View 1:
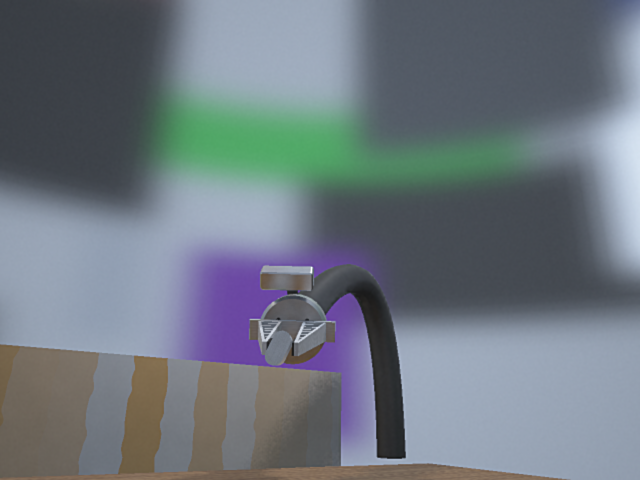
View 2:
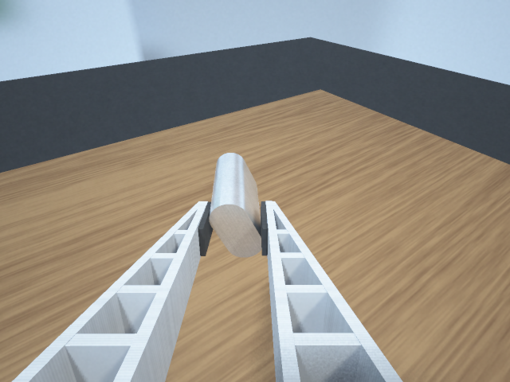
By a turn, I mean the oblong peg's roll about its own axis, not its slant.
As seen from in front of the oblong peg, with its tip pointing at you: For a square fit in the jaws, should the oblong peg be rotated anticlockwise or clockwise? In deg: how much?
anticlockwise, 24°
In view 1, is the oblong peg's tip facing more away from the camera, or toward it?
toward
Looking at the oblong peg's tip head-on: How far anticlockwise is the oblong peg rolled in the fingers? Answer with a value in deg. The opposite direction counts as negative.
-24
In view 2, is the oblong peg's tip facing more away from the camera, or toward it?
away
